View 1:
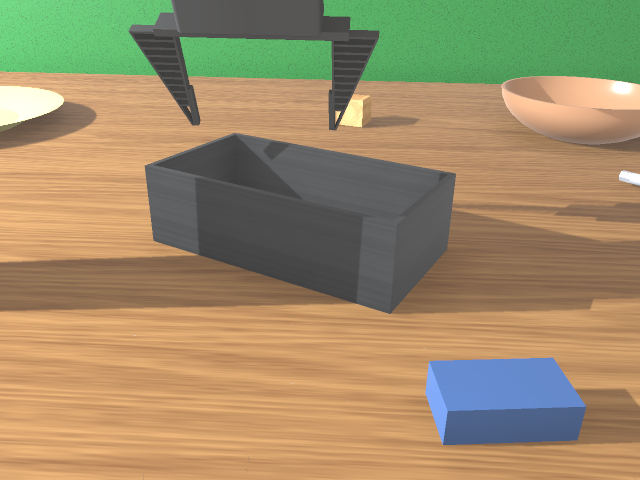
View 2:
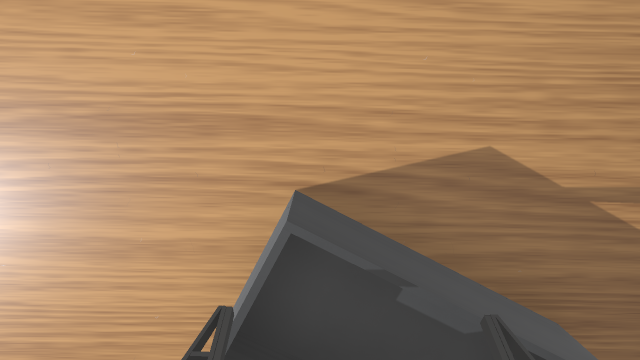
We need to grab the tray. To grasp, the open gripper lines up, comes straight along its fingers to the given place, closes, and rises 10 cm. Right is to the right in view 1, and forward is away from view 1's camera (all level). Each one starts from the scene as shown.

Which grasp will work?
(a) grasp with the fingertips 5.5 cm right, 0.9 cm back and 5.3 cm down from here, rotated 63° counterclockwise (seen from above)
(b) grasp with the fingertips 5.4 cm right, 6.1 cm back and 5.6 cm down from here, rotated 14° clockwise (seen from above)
(a)

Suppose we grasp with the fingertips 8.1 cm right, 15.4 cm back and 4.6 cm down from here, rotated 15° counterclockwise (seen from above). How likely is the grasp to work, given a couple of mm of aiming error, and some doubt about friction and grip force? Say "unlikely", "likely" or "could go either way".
unlikely

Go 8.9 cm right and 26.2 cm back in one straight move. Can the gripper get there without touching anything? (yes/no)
yes

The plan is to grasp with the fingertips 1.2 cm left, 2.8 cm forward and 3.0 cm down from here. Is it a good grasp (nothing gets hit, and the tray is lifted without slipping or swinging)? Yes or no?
No

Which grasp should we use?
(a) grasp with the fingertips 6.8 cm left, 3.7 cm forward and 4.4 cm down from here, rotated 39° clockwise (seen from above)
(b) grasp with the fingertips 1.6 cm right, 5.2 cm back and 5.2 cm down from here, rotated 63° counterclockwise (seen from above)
(a)

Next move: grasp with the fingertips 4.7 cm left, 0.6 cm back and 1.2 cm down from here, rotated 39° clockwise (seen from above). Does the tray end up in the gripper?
No.
